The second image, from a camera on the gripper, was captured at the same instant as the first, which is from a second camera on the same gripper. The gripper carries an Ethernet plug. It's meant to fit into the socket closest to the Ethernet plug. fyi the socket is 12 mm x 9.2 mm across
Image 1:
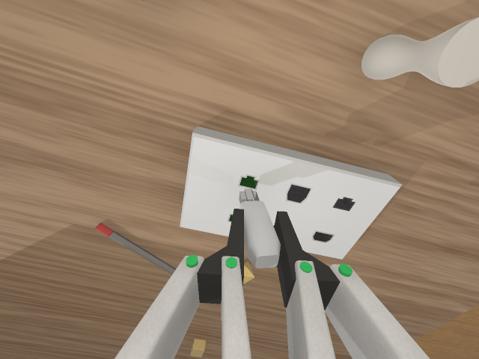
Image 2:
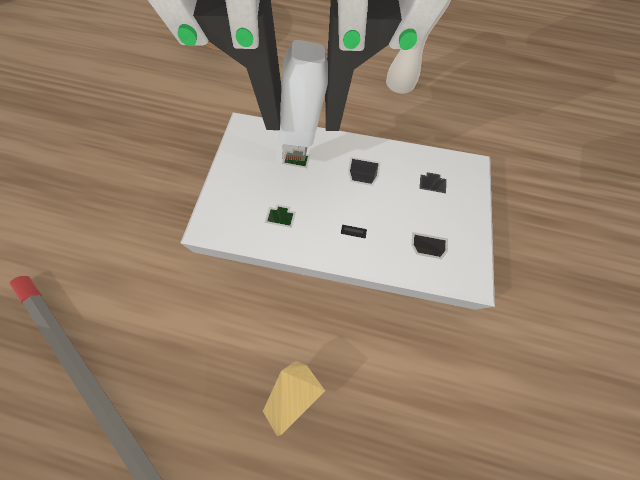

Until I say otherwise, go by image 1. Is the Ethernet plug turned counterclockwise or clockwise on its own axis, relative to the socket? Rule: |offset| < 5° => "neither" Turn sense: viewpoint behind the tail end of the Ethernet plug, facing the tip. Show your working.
Across its tip, its midline runs from [239, 195] to [255, 194]
Matched to the socket, that would run from [239, 194] to [255, 196]
So it's rolled about 11° counterclockwise
So: Counterclockwise
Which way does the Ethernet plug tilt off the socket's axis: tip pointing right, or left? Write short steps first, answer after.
Tip at [247, 195]
50 mm back along its center line: [265, 255]
If it were straight, that would be at [249, 254]
The difference has a component of 15.9 px right
At about 2.08 px/mm, that's 15.9 / 2.08 = 7.6 mm
Its tail end leans asin(7.6 / 50) = 9° that way, so its tip points left
So: Left
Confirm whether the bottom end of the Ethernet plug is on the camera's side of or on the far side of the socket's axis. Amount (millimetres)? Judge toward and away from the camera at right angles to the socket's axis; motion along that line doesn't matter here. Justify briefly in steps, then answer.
Image 1: tip at [247, 195], socket at [248, 183]
Image 2: tip at [293, 154], socket at [296, 159]
Let g be the gap along the axis, d the offset away from image 1's camera, and s the offset to the right in image 1
s ≈ -1.3 mm
In image 1 it looks 8.4 mm out along the axis: 0.52 g + 0.86 d + 0.01 s = 8.4
In image 2 it looks 2.3 mm out along the axis: 0.6 g - 0.8 d + 0.01 s = 2.3
Solving: g = 9.4 mm, d = 4.1 mm
So: 4.1 mm to the far side
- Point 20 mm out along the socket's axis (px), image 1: [249, 199]
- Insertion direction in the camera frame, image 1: [0.03, -0.50, 0.86]
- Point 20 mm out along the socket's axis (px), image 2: [293, 133]
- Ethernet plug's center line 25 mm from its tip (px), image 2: [298, 118]
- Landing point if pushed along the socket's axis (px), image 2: [294, 165]
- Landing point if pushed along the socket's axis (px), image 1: [247, 187]
